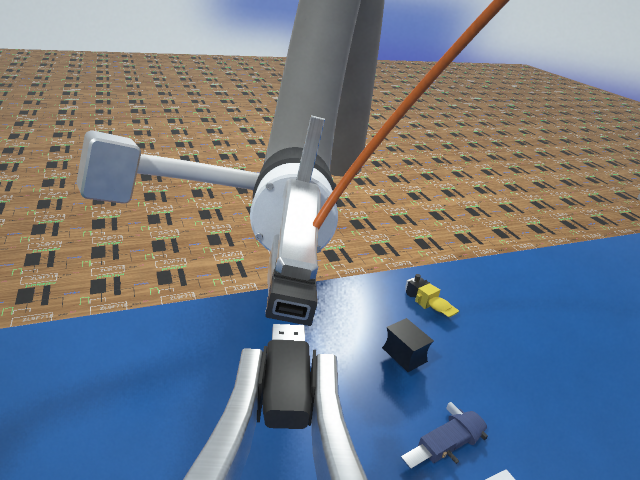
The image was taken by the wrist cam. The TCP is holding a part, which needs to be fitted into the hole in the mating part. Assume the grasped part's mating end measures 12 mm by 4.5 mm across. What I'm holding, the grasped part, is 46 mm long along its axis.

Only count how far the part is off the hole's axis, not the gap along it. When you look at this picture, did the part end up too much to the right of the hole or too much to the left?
left
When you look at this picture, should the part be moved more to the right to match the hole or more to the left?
right
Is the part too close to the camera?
No.
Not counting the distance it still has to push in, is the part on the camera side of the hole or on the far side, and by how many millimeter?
On the far side, 4 mm.
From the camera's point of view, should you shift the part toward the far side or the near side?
The near side
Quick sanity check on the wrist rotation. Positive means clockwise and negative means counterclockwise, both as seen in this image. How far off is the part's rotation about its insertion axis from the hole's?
-8°
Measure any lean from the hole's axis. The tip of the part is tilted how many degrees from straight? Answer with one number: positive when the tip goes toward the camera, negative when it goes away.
+3°
